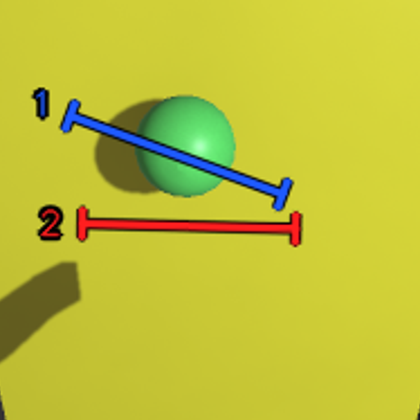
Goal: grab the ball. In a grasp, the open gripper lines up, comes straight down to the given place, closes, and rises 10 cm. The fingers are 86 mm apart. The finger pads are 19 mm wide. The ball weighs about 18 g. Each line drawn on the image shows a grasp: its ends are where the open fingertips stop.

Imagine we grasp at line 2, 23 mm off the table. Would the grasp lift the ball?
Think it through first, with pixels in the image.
Open fingertips: (82, 223) and (295, 228)
Way in: clear.
Between the pads: nothing. They close 4 mm to the side of it.
Answer: No
